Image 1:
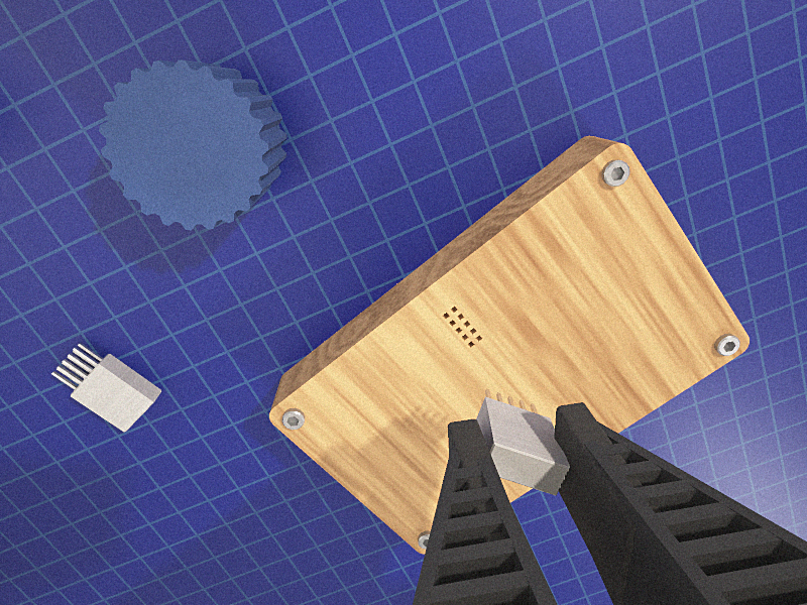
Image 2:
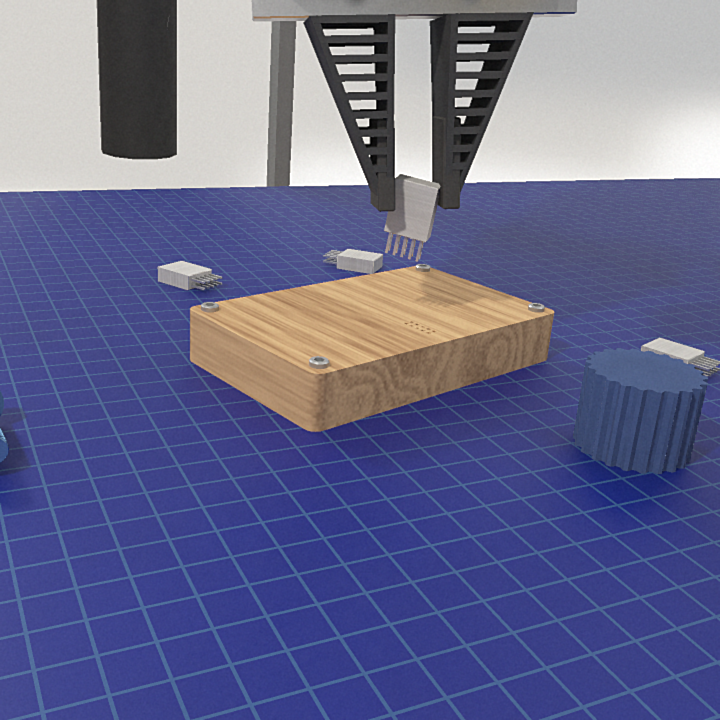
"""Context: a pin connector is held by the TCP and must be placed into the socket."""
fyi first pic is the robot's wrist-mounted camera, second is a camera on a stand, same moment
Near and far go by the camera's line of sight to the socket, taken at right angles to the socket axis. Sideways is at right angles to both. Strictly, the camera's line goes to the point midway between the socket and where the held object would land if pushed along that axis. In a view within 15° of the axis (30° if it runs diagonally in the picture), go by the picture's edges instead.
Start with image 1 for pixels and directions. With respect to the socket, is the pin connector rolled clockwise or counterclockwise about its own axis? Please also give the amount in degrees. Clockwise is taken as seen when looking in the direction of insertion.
counterclockwise, 32.4°
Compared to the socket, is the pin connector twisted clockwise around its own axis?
no
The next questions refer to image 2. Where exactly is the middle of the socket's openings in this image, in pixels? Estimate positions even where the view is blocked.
(420,327)
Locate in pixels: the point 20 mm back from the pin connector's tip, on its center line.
(415,195)
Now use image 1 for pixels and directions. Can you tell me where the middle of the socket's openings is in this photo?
(462,327)
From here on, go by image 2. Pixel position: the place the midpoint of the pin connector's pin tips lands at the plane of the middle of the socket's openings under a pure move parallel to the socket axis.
(397,317)
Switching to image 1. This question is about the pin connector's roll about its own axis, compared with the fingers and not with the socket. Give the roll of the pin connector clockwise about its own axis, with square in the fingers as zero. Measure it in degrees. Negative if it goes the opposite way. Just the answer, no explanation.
24.1
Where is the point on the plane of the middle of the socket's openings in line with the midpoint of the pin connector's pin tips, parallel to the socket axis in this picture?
(488,356)
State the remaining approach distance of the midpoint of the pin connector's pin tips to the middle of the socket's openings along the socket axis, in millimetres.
21 mm
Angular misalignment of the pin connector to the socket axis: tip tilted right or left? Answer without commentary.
right
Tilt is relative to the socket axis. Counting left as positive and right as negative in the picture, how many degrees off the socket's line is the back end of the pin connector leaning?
3.7°
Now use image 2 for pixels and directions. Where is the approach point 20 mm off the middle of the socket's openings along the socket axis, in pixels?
(426,266)
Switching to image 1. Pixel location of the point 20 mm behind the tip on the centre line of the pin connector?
(521,455)
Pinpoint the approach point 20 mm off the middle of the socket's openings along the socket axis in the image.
(477,367)
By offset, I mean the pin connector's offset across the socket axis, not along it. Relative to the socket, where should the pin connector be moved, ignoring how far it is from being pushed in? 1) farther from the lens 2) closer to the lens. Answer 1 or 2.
2
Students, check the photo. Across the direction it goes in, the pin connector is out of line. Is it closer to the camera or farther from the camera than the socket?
Farther
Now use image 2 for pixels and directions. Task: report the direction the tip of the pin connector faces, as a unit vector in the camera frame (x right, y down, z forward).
[-0.18, 0.88, 0.45]
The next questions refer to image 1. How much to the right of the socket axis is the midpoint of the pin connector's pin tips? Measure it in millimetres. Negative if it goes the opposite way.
3
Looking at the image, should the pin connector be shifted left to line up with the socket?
Yes
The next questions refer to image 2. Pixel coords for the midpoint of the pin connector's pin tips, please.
(402,255)
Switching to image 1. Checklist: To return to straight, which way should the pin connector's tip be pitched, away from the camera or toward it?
The tip should be pitched 7.7° toward the camera.
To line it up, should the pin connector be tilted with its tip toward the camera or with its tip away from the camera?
Tilt it 7.7° with its tip toward the camera.
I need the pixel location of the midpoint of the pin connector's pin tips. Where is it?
(507,403)
